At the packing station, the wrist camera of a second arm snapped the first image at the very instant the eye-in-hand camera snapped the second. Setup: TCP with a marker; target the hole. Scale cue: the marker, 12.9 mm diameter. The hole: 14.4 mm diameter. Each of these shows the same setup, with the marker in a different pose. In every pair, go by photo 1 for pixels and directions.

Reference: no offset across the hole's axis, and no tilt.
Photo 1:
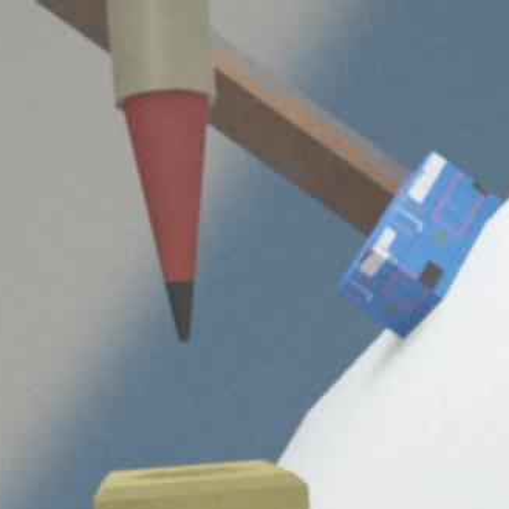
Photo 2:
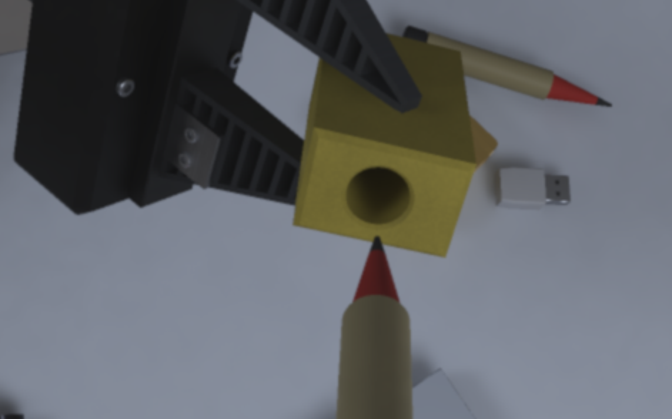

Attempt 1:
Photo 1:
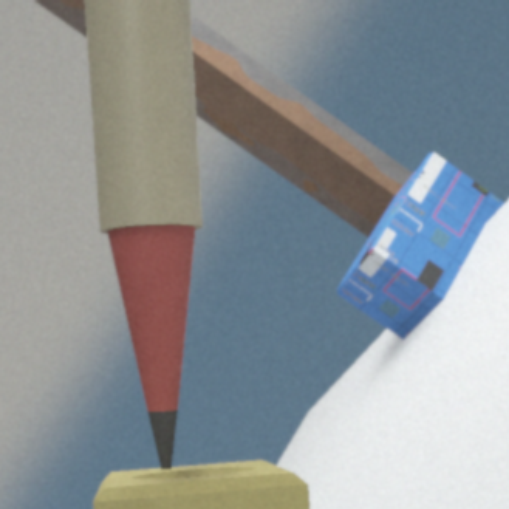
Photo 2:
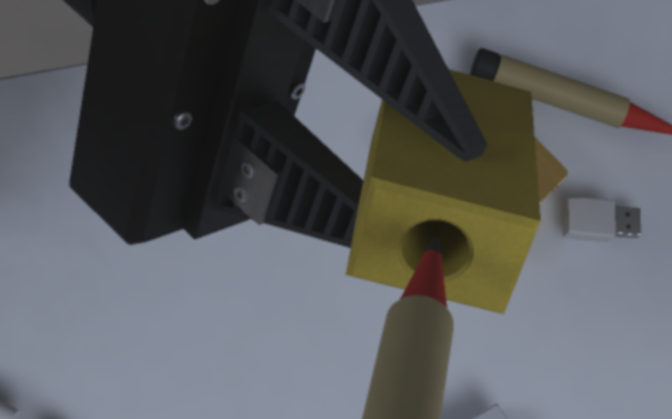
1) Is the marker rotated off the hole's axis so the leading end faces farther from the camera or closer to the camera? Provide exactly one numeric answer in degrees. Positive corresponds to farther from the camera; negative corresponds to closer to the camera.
3
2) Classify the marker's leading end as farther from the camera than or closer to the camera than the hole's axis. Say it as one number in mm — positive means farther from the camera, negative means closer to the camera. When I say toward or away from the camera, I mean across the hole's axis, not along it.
-0.9
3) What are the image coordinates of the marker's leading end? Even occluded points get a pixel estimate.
(166, 469)
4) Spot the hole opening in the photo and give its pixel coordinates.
(194, 472)
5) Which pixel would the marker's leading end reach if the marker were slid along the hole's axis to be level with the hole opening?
(166, 475)
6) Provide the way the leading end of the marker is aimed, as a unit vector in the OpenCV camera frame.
[0.05, 0.99, 0.11]
